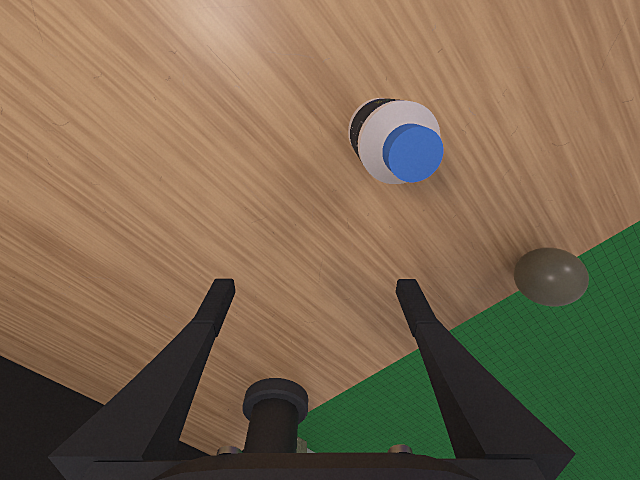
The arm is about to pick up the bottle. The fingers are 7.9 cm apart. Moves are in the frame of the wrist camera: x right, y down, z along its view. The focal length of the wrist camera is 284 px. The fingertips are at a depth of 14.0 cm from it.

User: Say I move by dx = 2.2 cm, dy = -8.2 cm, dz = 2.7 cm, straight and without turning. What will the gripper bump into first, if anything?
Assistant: The bottle
